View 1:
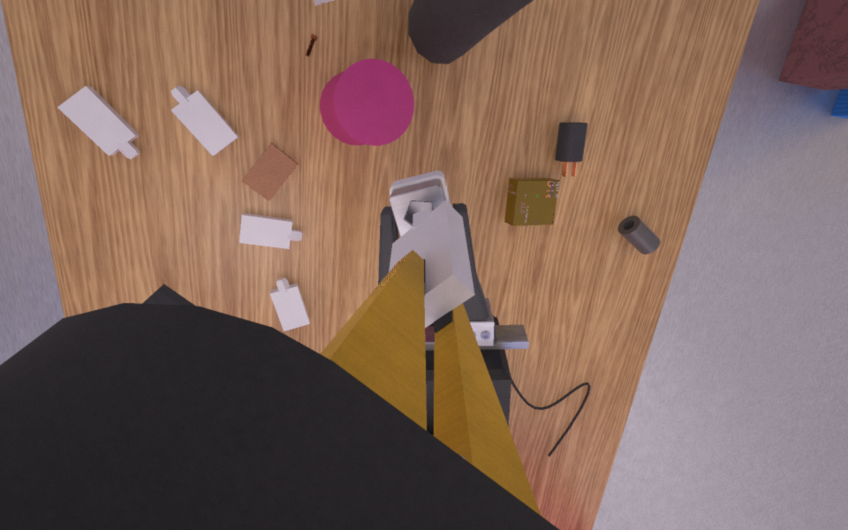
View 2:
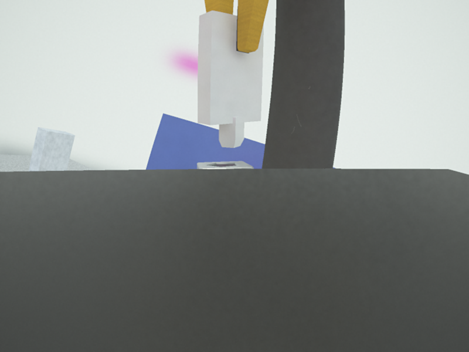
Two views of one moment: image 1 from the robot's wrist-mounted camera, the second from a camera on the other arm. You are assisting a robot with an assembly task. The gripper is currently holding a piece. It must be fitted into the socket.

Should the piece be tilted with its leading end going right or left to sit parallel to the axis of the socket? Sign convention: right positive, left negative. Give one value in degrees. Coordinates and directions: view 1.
3

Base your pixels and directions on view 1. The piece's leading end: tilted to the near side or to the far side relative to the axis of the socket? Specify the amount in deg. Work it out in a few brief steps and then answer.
If it were straight, the piece would be seen about 20° from end-on
It's seen about 28° from end-on
Its tail end leans 28 - 20 = 8° to the far side, so its leading end points to the near side
Answer: near side, 8°

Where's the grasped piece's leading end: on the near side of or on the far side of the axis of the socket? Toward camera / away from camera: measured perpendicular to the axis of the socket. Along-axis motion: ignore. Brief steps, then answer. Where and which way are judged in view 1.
View 1: leading end at (426, 217), socket at (420, 215)
View 2: leading end at (230, 145), socket at (223, 164)
Let g be the gap along the axis, d the offset away from view 1's camera, and s the offset to the right in view 1
s ≈ 2.9 mm
In view 1 it looks 0.5 mm out along the axis: 0.33 g + 0.94 d - 0.02 s = 0.5
In view 2 it looks 9.1 mm out along the axis: 0.99 g - 0.12 d - 0.03 s = 9.1
Solving: g = 9.0 mm, d = -2.6 mm
Answer: near side

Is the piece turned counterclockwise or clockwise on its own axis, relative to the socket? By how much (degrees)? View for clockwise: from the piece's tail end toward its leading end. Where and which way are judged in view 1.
counterclockwise, 28°

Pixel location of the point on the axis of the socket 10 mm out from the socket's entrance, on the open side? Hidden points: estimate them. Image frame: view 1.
(419, 222)

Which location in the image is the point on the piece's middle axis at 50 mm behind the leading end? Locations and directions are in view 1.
(426, 286)

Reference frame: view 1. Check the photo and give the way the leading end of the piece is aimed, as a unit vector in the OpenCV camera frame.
[0.01, -0.57, 0.82]

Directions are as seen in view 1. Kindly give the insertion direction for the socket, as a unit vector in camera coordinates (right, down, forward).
[0.05, -0.44, 0.90]

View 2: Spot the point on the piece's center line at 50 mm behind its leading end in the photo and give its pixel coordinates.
(232, 42)

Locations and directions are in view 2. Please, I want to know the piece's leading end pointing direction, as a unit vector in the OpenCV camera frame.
[-0.02, 0.95, 0.32]

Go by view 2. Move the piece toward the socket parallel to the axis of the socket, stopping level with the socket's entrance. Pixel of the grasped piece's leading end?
(230, 163)

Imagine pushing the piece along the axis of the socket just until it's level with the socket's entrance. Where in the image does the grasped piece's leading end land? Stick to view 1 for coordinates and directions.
(427, 210)

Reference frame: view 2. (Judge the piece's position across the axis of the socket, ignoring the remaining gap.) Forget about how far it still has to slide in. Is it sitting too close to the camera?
No

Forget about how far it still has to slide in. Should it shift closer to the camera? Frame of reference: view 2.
Yes
